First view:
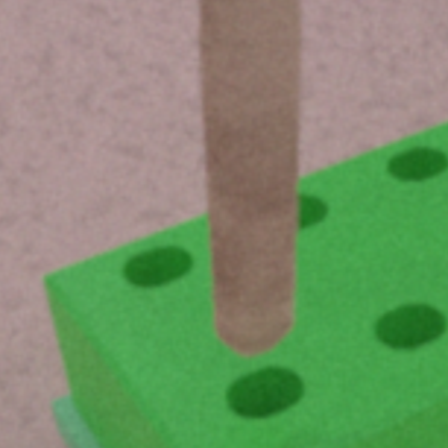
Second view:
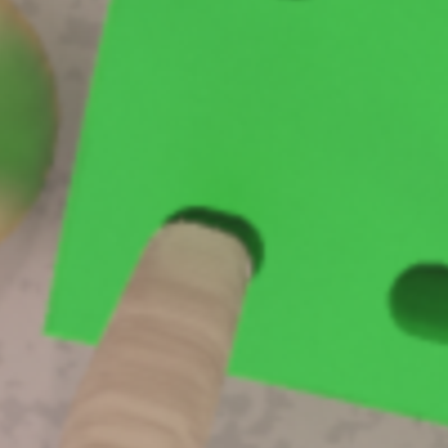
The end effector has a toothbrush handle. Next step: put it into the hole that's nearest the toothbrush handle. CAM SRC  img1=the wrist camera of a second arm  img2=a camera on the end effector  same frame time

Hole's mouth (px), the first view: (265, 392)
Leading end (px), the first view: (254, 341)
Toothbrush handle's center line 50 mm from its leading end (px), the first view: (250, 47)
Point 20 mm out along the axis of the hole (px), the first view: (262, 300)
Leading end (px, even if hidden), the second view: (200, 255)
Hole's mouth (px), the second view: (209, 249)
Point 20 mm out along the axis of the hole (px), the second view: (193, 292)
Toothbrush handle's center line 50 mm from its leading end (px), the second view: (141, 417)
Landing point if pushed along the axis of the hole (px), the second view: (208, 235)
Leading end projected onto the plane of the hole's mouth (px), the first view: (256, 387)

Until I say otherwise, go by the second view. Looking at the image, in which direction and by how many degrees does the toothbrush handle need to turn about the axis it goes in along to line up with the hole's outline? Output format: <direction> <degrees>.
counterclockwise 4

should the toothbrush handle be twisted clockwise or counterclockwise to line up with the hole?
counterclockwise

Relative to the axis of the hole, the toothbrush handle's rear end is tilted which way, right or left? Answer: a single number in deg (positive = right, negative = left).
-1

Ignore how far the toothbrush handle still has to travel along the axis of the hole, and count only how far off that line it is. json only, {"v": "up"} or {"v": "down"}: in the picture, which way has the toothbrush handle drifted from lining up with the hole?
{"v": "up"}

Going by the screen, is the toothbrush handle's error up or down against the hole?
The error is up on the screen.
